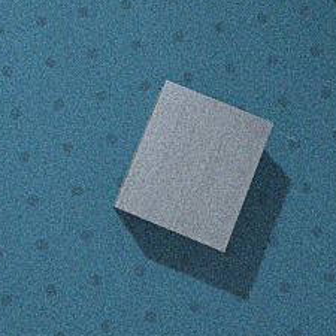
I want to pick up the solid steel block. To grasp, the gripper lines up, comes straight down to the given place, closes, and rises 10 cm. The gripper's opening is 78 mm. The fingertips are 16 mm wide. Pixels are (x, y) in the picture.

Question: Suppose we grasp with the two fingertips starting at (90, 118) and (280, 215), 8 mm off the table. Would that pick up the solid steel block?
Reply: Yes
